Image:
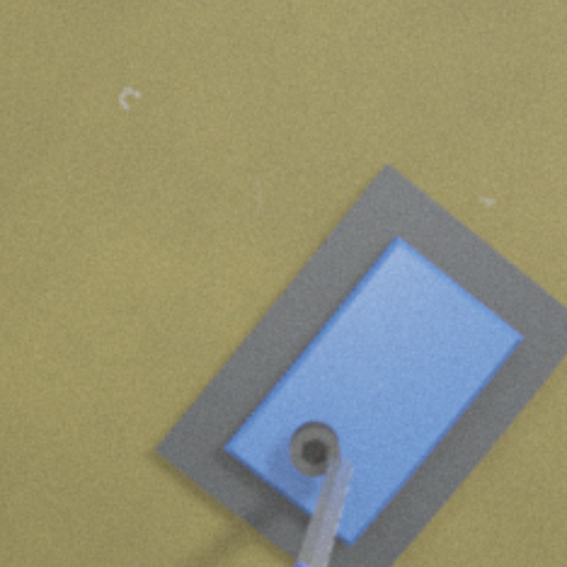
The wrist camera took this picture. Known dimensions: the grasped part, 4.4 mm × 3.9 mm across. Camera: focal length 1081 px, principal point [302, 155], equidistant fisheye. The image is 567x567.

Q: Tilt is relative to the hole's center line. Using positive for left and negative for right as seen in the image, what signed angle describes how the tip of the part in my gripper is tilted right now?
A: -8°
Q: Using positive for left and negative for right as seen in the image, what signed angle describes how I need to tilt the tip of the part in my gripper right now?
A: 8°
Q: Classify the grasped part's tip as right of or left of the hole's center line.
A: Right
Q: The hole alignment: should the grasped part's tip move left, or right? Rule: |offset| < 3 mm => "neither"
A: Left
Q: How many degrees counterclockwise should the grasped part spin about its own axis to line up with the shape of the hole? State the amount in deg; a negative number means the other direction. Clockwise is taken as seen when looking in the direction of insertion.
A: 1
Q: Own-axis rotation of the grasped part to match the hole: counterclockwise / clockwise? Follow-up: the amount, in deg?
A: Counterclockwise, 1°
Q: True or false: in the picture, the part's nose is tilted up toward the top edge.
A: True
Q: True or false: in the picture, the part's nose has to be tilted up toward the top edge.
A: False
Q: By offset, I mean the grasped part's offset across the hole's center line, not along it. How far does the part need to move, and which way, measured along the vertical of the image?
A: 2.1 mm toward the top
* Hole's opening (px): [314, 452]
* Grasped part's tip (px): [340, 467]
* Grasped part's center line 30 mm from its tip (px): [314, 558]
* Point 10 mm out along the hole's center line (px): [314, 465]
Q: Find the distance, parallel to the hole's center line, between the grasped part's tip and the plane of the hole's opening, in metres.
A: Hard to tell when looking along the axis: roughly 0.0000 to 0.0180 m. A side view would settle it.
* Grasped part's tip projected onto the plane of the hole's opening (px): [340, 464]
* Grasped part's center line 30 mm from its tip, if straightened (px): [345, 515]
